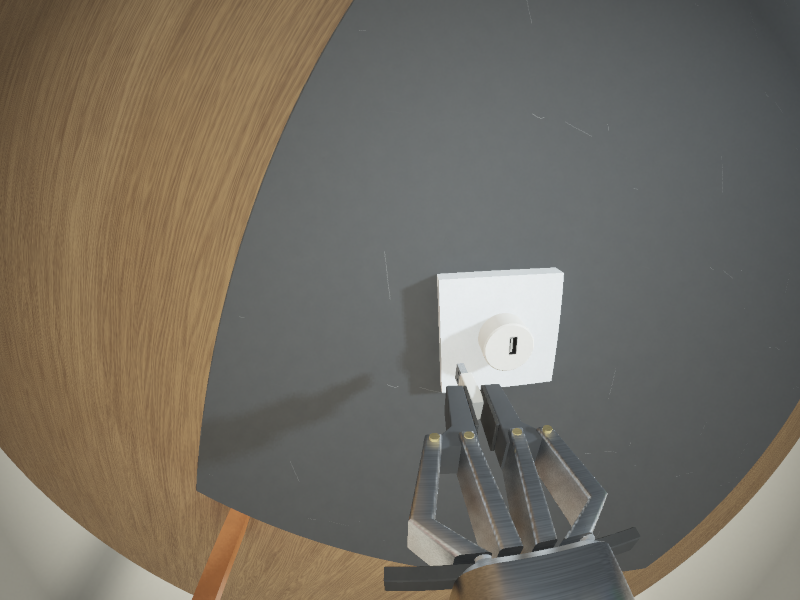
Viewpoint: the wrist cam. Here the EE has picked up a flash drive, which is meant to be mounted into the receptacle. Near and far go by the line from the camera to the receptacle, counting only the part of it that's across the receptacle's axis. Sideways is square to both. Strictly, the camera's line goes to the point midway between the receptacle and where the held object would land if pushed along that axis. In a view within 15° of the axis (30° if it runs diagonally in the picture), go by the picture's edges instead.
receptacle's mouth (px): [513, 345]
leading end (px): [459, 370]
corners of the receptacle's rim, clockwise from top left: [510, 337], [517, 336], [516, 353], [509, 354]
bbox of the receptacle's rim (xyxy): [509, 336, 517, 354]
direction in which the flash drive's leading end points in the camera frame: [-0.12, -0.44, 0.89]
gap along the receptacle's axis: 4.6 mm
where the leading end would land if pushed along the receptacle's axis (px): [458, 366]
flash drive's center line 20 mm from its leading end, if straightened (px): [463, 388]

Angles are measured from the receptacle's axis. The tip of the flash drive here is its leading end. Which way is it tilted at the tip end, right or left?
left

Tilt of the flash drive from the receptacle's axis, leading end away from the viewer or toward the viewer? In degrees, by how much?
9° toward

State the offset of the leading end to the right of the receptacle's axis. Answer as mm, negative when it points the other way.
-37.8

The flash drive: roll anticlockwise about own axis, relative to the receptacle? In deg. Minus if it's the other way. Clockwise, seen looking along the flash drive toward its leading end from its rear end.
-4

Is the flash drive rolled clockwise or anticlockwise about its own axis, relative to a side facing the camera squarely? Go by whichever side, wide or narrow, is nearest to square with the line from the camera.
clockwise
